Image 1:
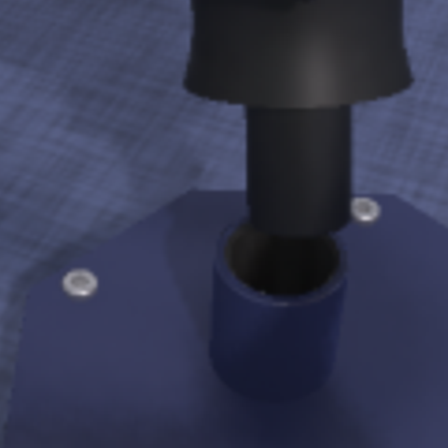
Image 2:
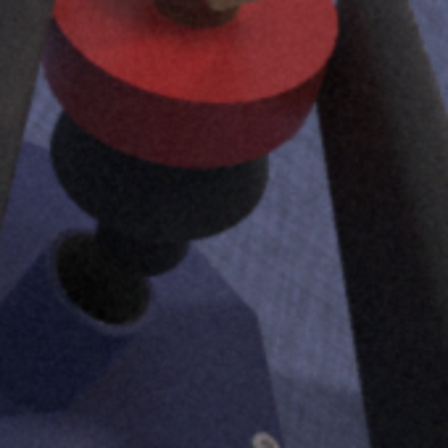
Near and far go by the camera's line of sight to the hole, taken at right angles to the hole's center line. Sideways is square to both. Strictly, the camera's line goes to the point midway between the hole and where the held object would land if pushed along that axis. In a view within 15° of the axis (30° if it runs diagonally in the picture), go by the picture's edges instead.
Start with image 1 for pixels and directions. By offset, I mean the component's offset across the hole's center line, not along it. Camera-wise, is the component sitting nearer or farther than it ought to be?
nearer

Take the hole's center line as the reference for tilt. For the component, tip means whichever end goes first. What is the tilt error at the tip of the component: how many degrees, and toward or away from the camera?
24° toward the camera

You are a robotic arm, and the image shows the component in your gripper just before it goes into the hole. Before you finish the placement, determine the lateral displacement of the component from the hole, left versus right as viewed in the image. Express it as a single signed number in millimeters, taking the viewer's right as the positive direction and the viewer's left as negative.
+2 mm

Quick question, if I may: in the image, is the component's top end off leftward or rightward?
It is off 6° leftward.

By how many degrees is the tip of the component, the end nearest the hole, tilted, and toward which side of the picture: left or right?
6° to the right
